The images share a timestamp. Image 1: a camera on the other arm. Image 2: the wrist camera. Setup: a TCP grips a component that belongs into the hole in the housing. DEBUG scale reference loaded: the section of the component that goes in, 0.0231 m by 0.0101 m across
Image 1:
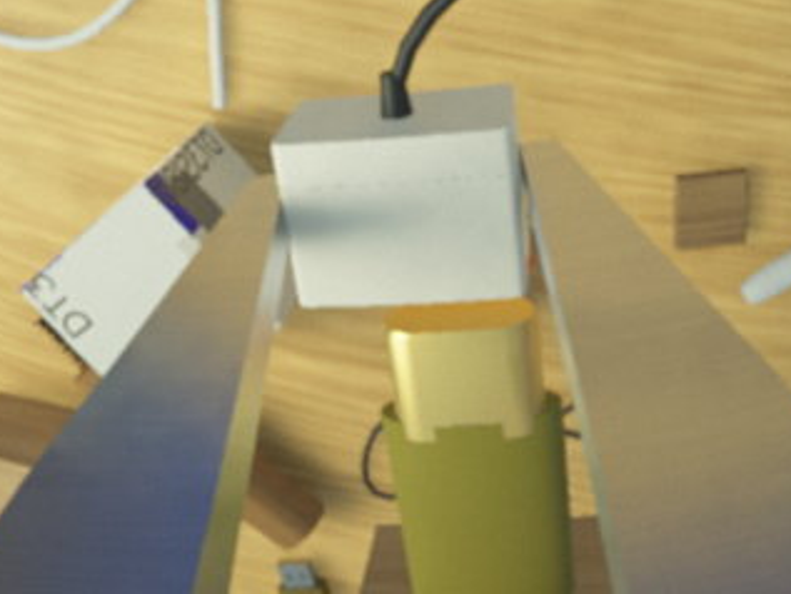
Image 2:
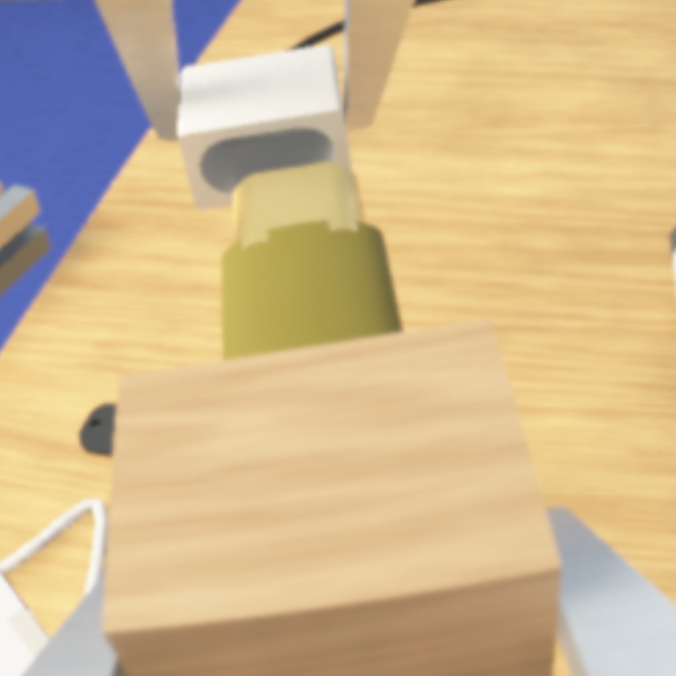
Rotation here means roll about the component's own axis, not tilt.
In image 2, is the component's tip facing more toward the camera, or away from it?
Away

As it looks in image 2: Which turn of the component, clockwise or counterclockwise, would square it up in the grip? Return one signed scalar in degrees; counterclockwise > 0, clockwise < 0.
0
